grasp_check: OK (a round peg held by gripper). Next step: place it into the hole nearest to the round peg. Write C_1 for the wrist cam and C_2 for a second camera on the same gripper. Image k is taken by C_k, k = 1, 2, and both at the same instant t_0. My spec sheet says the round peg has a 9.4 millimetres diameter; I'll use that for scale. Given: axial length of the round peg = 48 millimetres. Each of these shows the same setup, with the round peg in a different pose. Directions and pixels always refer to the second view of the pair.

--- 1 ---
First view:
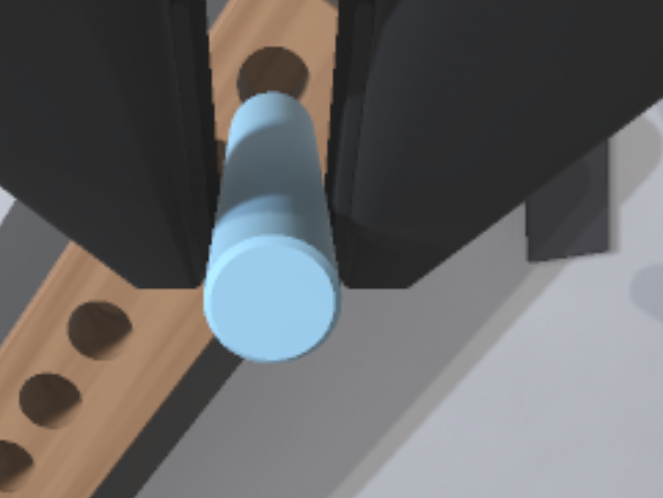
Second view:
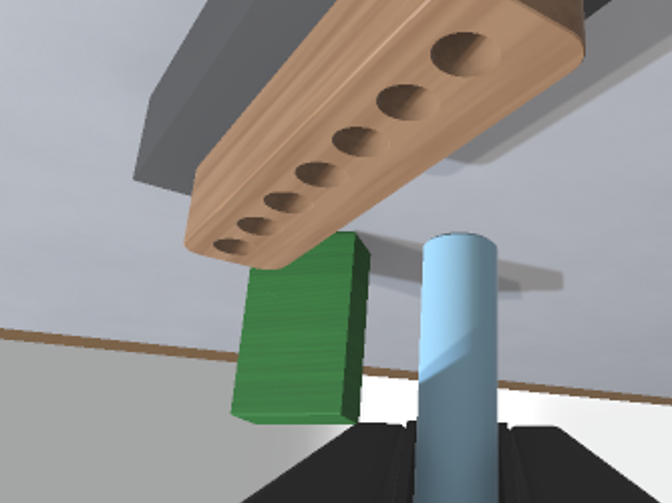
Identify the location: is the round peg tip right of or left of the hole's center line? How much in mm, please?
Left, 0.2 mm

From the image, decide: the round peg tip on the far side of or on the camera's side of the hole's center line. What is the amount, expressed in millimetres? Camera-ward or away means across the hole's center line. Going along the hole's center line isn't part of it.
Far side, 0.1 mm

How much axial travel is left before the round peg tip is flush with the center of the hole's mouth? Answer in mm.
29.4 mm

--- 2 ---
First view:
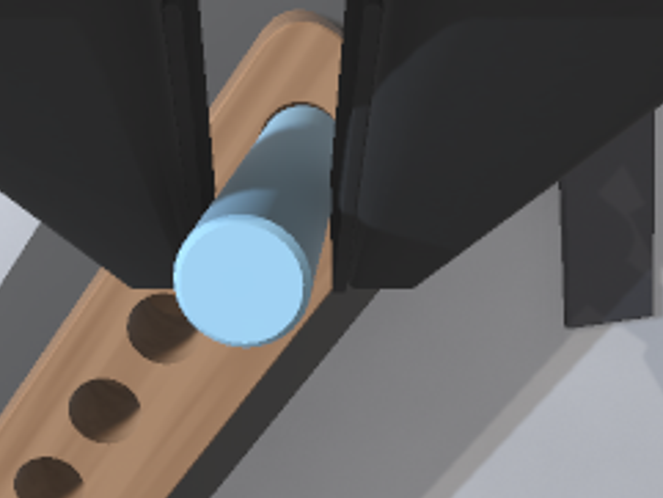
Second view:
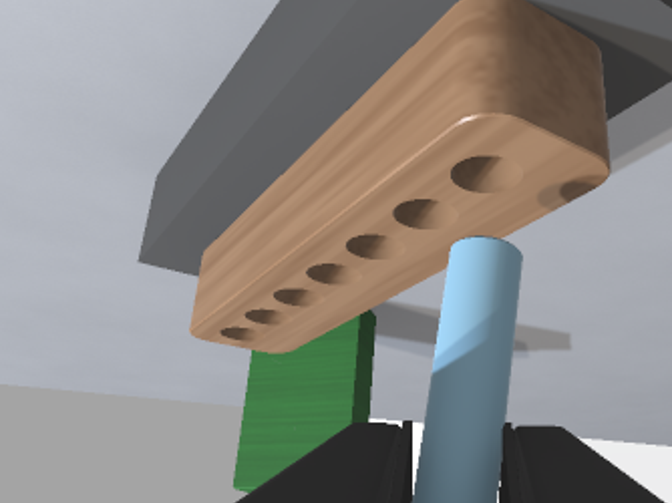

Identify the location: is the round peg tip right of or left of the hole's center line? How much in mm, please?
0.0 mm

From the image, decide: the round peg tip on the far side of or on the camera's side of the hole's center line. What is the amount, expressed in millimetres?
Camera's side, 1.9 mm

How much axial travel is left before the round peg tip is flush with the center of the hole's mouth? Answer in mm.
12.4 mm

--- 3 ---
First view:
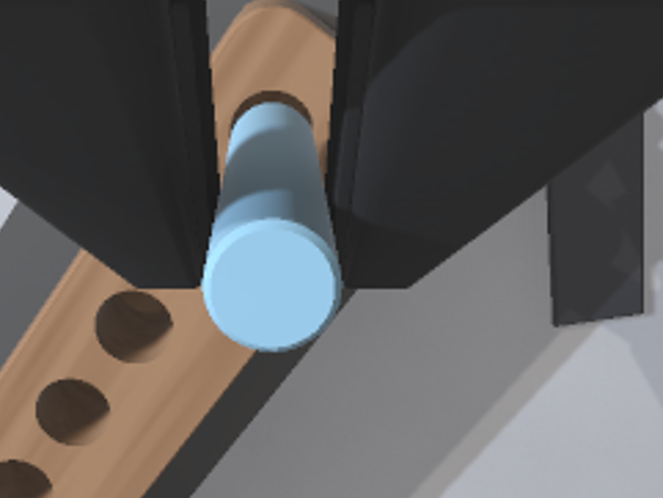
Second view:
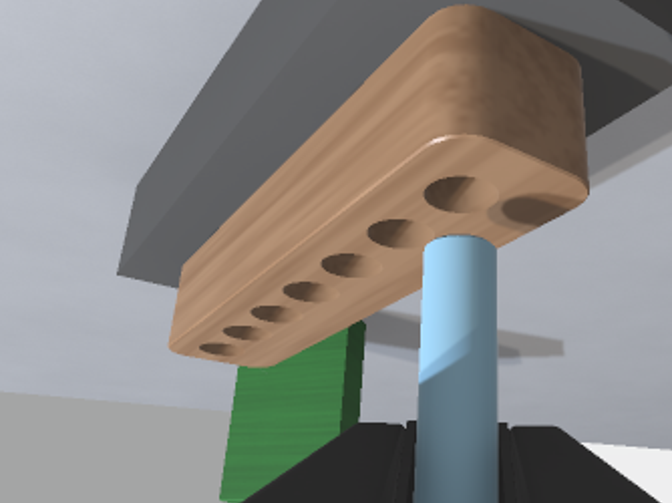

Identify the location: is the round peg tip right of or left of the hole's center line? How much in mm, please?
0.0 mm

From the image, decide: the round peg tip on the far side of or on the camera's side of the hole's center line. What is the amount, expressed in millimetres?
Camera's side, 0.3 mm

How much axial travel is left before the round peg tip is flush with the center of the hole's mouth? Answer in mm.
7.9 mm

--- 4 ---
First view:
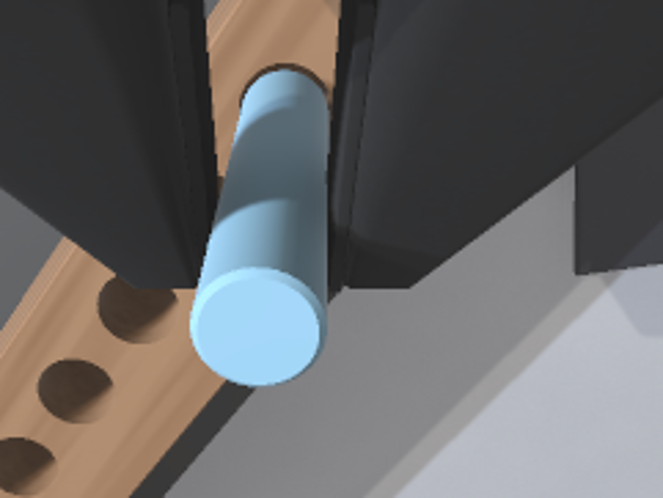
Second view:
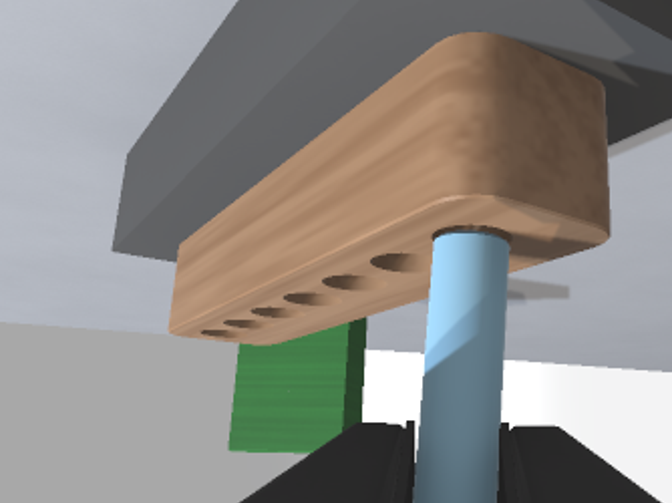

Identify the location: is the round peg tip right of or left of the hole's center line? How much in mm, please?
0.0 mm

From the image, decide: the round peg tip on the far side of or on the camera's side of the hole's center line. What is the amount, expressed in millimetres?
Far side, 0.2 mm

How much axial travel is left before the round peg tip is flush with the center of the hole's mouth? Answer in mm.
0.4 mm

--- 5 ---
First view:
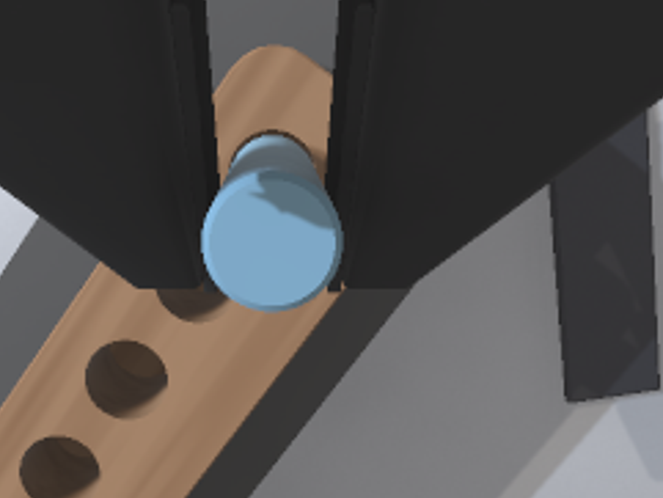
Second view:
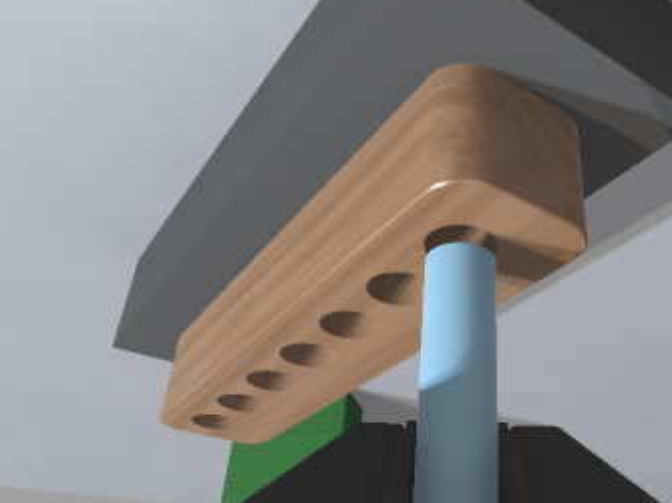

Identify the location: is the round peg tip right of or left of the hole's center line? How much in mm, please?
0.0 mm

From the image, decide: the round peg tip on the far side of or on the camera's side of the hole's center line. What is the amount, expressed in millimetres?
Far side, 0.1 mm

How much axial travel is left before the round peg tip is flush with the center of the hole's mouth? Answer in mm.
1.9 mm
